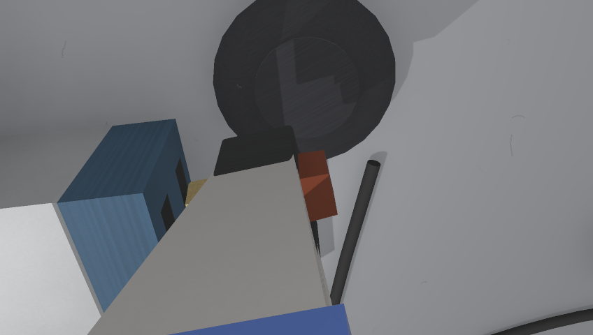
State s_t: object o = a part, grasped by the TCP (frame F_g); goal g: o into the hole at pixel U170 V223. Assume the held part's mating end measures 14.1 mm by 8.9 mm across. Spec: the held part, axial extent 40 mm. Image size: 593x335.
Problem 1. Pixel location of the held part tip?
(195, 210)

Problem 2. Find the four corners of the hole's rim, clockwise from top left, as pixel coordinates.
(167, 194), (178, 232), (172, 252), (161, 212)

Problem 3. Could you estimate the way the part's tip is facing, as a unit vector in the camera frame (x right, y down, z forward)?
[-0.97, 0.20, 0.09]

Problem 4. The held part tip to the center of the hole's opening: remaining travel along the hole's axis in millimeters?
12 mm

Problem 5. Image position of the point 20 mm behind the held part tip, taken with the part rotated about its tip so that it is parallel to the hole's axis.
(264, 202)

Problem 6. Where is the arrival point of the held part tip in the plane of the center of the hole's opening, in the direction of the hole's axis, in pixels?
(154, 215)

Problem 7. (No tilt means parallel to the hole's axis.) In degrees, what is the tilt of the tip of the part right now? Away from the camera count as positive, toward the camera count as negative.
+6°

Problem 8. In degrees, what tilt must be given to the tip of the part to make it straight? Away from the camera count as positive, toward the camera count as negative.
-6°

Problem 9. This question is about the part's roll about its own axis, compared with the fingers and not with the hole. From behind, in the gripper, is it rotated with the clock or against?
against

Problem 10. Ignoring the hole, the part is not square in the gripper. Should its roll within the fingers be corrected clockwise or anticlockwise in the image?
Clockwise

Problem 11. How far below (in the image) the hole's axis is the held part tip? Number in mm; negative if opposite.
-3

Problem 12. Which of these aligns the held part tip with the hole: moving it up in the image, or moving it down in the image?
Down

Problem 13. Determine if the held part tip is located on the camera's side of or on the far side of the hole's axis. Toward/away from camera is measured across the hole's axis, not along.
Camera's side

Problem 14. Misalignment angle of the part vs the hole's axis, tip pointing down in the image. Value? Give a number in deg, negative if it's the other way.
+5

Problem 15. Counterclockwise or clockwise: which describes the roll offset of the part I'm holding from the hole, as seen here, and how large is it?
Counterclockwise, 11°.

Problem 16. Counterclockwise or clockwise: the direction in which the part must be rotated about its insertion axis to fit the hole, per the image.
clockwise

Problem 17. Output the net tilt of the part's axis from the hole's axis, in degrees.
8
